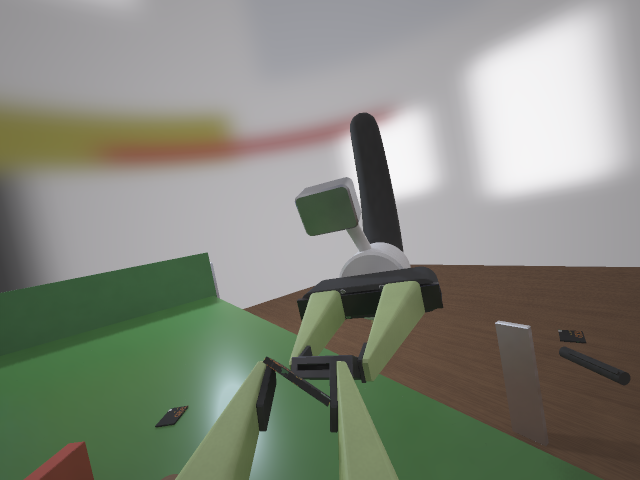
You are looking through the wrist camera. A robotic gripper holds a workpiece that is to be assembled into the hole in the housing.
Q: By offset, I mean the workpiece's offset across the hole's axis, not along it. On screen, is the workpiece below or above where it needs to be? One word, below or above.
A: below
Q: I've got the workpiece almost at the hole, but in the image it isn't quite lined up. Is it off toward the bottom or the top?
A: bottom
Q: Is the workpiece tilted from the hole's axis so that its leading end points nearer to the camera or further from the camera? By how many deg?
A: Further, 21 deg
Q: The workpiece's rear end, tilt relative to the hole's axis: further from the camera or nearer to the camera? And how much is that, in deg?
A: Nearer, 21 deg
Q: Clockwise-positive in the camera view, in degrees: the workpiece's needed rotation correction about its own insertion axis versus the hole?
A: -30°
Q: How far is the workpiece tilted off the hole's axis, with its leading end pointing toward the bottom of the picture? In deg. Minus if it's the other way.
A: 2
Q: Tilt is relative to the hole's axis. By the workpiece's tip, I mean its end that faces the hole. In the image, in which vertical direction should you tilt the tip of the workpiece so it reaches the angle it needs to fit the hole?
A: Up
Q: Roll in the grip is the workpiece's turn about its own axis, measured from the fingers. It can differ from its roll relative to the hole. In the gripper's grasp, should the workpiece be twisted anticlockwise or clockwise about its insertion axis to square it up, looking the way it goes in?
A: Anticlockwise
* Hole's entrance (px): (320, 366)
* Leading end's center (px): (304, 382)
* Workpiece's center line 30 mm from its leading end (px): (296, 380)
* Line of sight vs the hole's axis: 23 deg
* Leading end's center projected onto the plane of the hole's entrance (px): (319, 383)
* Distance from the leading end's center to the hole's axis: 7 mm
